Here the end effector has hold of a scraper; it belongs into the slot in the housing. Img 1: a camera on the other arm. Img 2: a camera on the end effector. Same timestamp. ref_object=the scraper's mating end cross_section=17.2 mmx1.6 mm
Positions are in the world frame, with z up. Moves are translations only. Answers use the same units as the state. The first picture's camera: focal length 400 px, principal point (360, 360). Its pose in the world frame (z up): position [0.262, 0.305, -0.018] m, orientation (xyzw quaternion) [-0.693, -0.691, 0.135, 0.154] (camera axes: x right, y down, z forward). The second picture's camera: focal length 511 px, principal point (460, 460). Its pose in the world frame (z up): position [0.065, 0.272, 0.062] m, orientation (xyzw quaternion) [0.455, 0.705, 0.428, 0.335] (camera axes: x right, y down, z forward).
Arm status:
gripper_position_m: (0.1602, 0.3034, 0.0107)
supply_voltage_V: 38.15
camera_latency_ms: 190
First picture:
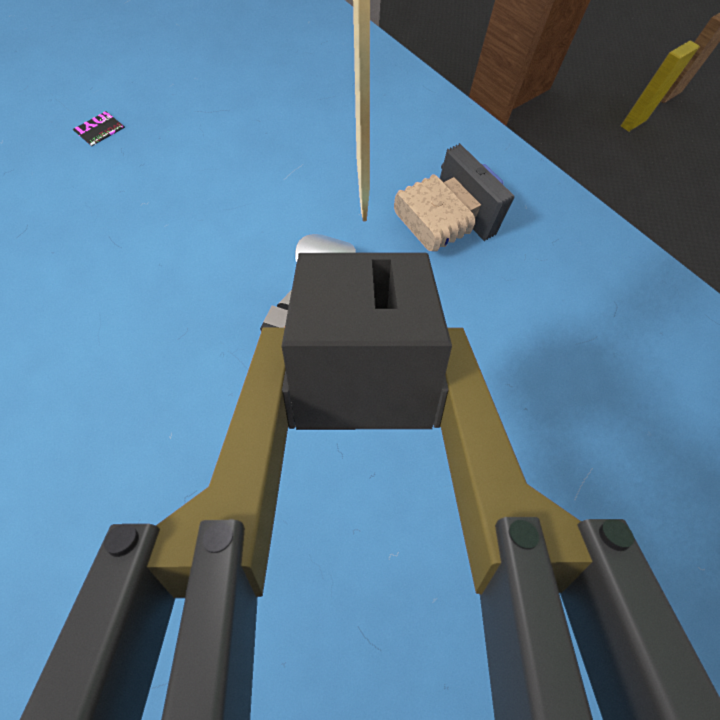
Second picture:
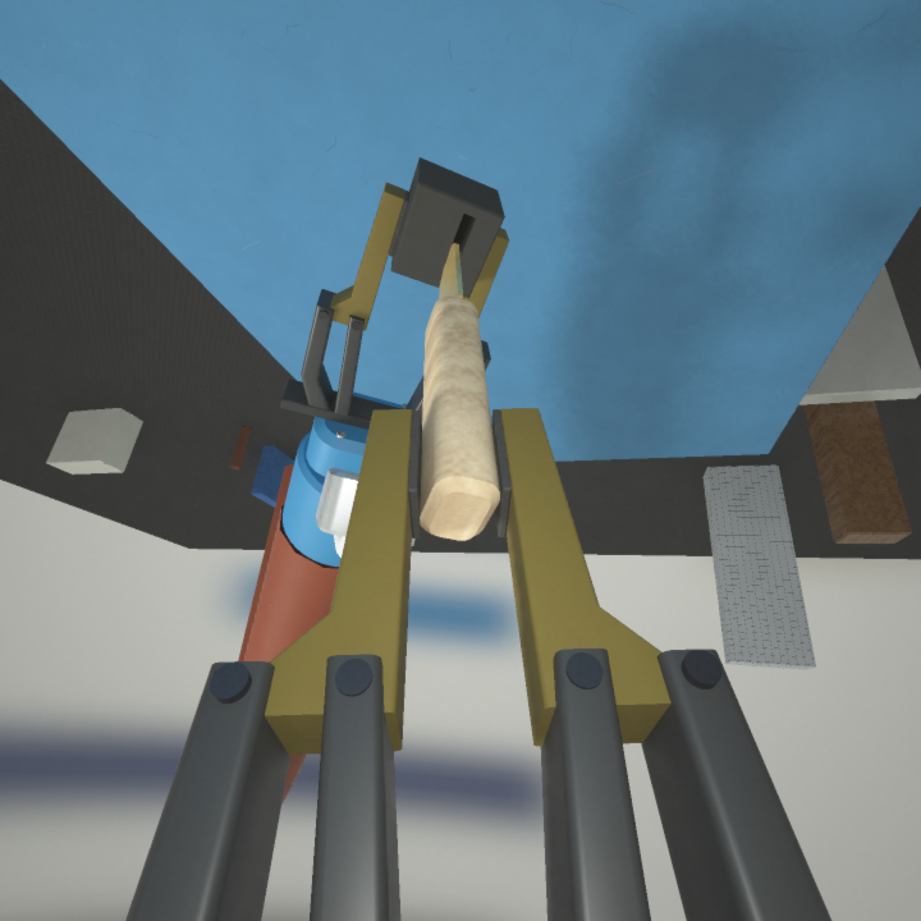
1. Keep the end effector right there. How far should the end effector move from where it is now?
(0.0000, 0.0000, 0.0000)
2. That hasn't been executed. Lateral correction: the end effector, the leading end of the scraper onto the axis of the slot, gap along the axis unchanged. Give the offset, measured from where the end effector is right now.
(-0.0005, 0.0052, -0.0002)
